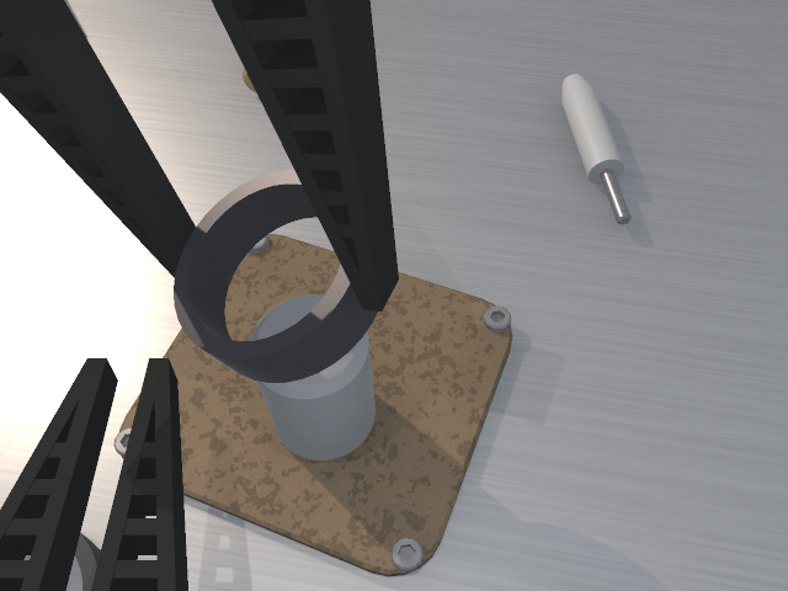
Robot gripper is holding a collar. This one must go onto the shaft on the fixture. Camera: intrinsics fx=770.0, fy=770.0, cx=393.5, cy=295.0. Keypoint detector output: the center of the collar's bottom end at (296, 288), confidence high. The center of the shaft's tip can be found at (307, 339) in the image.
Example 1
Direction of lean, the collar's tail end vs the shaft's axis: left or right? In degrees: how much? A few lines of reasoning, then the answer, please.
Lower end at (296, 288)
10 mm back along its center line: (268, 263)
If it were straight, that would be at (288, 257)
The difference has a component of 21.0 px left
At about 5.76 px/mm, that's 21.0 / 5.76 = 3.6 mm
Its tail end leans asin(3.6 / 10) = 21° that way, so its lower end points right
Final answer: 21° left

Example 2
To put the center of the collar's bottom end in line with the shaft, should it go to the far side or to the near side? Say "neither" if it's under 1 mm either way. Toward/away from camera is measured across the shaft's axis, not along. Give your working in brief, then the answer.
Lower end at (296, 288), shaft at (307, 339)
Gap along the axis ≈ 11.7 mm
Pushed straight on, it lands at (303, 321)
Its miss has a component of 18.3 px to the far side
Scale that way ≈ 4.32 px/mm
Offset = 18.3 / 4.32 = 4.2 mm
Final answer: near side

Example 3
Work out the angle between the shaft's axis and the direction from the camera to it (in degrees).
31
